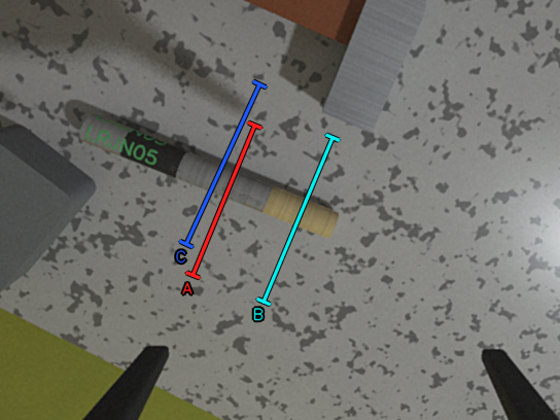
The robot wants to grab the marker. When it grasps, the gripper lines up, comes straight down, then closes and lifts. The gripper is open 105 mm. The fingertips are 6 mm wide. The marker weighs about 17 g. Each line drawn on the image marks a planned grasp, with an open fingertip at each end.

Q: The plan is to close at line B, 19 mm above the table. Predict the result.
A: The fingers miss it, and close on air.
